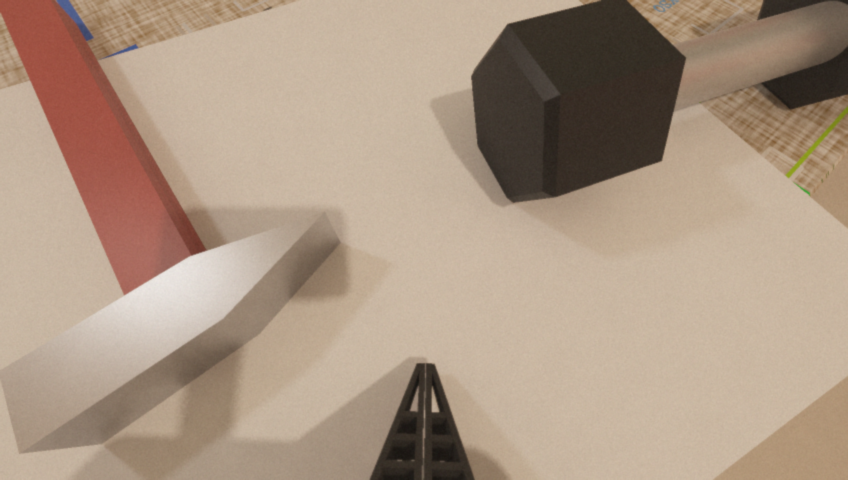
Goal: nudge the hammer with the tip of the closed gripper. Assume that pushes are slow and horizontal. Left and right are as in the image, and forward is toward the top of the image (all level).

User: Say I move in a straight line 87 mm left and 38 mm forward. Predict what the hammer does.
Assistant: It slides, and turns counterclockwise by about 25° (seen from above).

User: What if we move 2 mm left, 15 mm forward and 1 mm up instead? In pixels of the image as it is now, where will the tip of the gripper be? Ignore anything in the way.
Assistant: (419, 321)

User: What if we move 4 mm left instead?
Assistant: (414, 368)

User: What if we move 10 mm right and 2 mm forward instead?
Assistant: (456, 362)

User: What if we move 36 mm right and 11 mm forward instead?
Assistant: (532, 332)

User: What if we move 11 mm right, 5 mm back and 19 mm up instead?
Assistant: (467, 382)
